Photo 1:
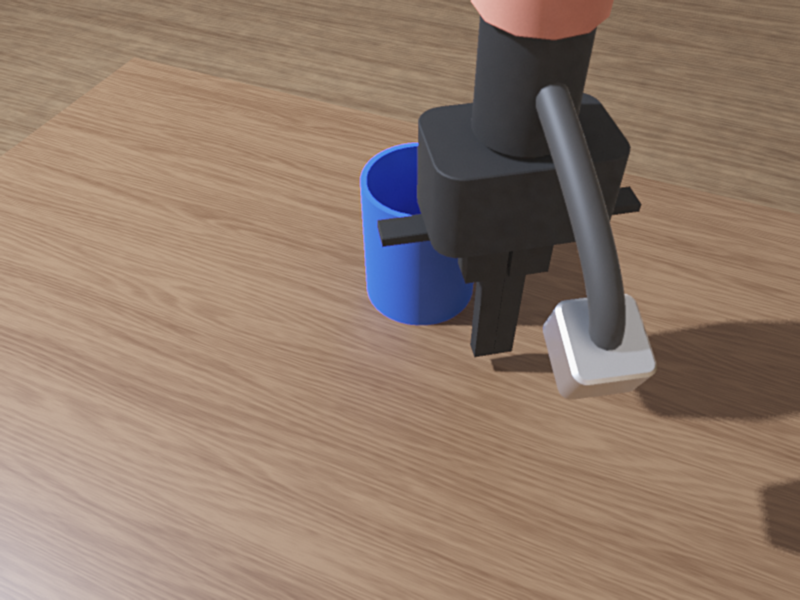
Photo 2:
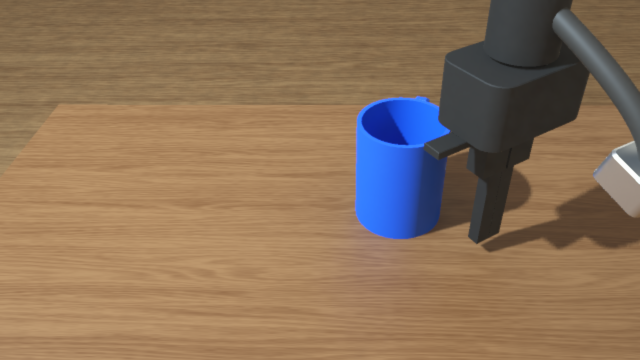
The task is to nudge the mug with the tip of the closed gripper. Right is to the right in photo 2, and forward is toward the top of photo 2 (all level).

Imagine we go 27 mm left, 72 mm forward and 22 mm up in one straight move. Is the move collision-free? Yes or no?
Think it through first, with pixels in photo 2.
Path of the gripper's tip: (483, 235) to (437, 161)
Height above the table: 14 mm to 36 mm
After 46 mm, a finger hits the mug at (441, 192).
Answer: No
